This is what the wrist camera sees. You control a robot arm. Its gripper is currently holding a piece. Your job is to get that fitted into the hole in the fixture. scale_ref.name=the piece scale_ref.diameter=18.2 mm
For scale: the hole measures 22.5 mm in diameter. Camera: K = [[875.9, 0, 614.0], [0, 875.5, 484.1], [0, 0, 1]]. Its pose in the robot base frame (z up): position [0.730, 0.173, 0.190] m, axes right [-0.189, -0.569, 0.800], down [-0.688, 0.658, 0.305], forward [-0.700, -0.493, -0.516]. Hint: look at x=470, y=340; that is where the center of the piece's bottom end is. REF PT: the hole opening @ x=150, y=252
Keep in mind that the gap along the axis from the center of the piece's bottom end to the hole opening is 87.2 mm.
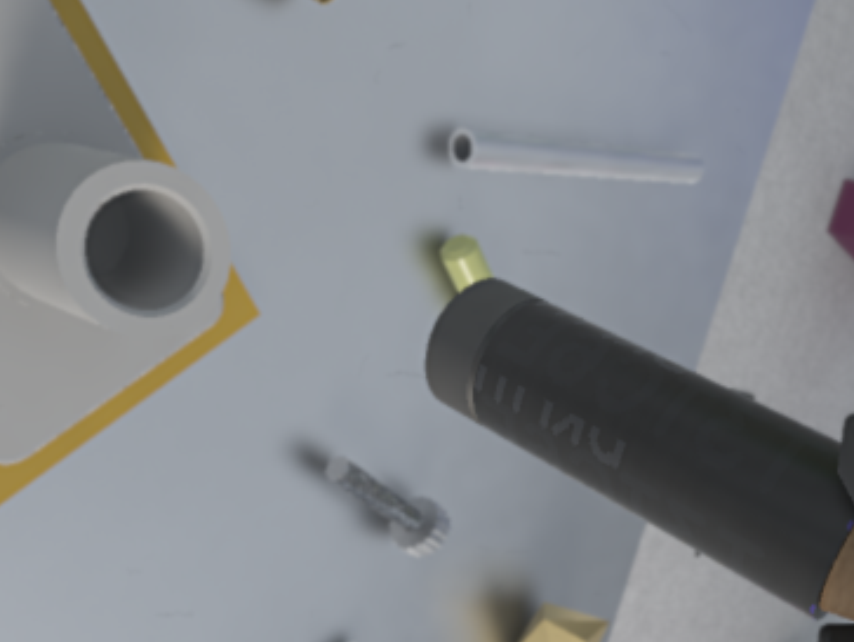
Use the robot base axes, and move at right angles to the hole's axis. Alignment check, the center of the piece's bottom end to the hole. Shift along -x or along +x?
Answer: -x
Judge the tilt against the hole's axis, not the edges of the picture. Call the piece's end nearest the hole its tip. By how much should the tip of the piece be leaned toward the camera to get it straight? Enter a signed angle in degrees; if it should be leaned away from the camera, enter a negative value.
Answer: -5°
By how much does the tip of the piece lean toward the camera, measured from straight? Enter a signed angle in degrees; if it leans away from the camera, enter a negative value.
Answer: 5°
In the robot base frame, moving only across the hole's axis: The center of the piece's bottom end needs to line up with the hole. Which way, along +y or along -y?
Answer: -y
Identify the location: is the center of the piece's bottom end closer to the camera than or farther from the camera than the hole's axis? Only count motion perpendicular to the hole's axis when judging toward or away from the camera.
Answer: Closer
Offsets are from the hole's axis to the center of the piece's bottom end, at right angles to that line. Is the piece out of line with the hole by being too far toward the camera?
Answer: Yes
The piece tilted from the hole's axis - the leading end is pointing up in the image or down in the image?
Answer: Up
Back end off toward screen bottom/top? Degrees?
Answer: Toward screen bottom, 9°
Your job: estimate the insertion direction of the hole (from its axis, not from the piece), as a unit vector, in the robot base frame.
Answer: [0.00, 0.00, -1.00]
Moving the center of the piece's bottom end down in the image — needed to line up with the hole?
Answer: Yes
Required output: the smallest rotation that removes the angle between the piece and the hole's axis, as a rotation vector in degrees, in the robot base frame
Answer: [3, 10, 0]
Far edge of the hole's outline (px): x=205, y=269
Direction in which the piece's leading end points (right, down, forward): [-0.79, -0.45, 0.42]
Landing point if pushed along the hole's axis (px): x=132, y=236
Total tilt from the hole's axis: 10°
